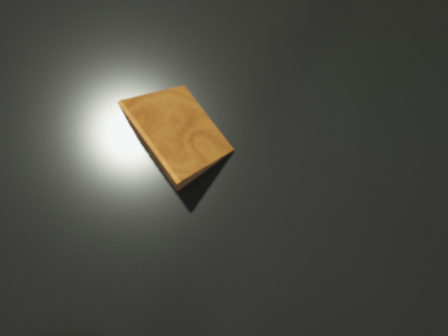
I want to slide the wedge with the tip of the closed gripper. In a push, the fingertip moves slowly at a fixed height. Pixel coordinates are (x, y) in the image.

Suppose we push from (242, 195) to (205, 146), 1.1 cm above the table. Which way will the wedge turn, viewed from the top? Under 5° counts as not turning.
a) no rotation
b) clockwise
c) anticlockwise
c
